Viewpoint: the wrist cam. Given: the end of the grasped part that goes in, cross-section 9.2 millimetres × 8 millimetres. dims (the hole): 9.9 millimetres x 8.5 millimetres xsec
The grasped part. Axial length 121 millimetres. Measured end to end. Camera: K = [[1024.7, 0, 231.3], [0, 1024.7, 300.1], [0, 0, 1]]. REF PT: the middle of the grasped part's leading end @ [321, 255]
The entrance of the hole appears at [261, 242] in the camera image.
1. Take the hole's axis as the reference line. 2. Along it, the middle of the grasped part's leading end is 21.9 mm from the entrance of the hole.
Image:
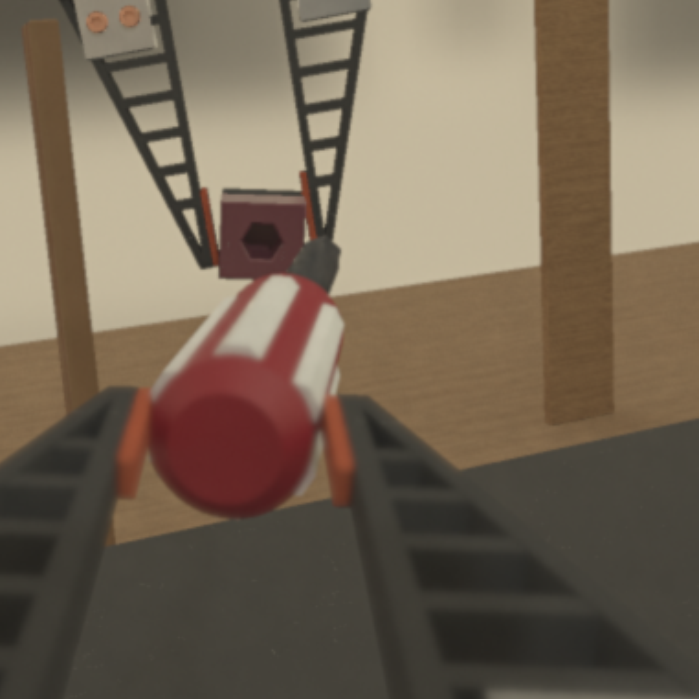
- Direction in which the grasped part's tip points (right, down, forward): [0.17, -0.21, 0.96]

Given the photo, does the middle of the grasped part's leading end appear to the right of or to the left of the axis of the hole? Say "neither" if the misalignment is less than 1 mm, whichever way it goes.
Right

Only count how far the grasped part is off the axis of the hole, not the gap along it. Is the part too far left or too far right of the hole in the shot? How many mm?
Right, 12.9 mm

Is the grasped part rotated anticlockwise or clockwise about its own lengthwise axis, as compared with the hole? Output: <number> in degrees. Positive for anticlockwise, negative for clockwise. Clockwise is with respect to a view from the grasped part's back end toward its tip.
21

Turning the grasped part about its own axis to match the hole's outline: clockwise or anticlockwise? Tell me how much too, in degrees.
Clockwise, 21 degrees
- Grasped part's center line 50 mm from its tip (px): [297, 304]

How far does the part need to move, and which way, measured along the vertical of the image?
1.6 mm toward the bottom

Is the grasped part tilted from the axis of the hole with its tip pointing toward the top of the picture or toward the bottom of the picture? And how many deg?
Down, 2 degrees

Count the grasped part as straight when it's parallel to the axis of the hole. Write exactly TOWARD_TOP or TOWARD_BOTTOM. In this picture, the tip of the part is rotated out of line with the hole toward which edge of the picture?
TOWARD_BOTTOM
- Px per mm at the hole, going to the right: 4.1
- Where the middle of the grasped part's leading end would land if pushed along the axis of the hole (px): [315, 236]

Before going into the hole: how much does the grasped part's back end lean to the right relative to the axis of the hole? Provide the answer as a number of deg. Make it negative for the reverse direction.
-9
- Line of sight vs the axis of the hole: 11 degrees
